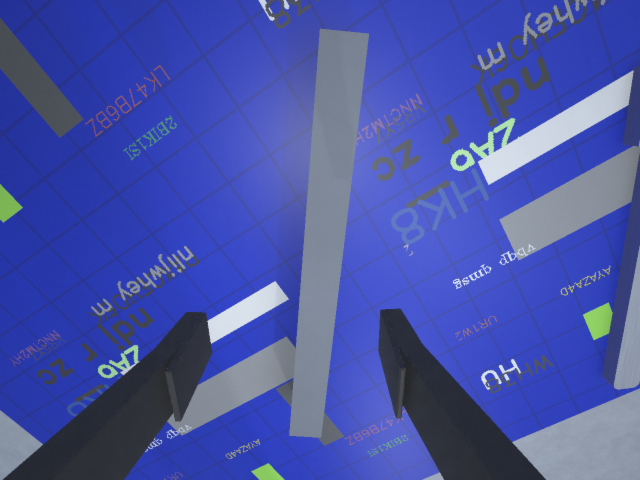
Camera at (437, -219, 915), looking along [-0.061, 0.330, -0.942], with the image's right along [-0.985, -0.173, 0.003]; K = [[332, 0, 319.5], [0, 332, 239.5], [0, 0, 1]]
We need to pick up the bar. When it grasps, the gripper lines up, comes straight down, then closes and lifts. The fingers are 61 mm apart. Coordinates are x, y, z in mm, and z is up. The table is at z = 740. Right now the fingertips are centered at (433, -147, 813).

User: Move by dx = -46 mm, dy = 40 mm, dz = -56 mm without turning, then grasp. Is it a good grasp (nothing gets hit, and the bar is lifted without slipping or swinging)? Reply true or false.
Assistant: false

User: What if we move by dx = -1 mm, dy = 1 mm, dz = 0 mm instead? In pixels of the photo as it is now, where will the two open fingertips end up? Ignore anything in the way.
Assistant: (213, 335) and (381, 332)

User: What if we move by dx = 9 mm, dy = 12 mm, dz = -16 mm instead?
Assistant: (199, 331) and (345, 329)

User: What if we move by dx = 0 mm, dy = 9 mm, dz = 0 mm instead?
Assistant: (208, 353) and (373, 351)

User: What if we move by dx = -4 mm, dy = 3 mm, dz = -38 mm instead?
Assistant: (243, 290) and (372, 288)

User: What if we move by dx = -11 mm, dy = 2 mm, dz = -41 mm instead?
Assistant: (258, 289) and (384, 287)

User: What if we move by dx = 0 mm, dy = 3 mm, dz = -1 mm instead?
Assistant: (210, 338) and (376, 335)

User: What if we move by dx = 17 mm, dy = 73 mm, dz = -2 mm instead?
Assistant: (161, 464) and (301, 462)

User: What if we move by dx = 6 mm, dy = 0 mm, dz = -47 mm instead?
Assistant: (227, 273) and (350, 271)
